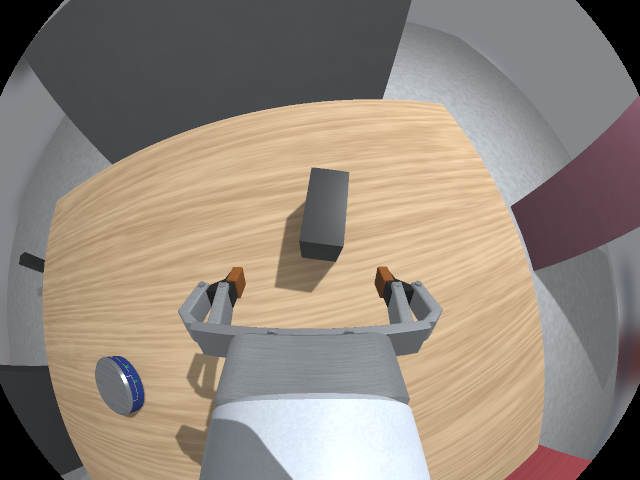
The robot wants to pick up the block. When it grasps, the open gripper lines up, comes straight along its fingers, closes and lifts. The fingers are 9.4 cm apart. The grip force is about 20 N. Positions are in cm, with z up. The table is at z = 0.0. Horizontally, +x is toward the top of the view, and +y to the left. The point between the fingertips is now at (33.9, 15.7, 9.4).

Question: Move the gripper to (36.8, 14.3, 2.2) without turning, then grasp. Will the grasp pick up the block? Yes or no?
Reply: No
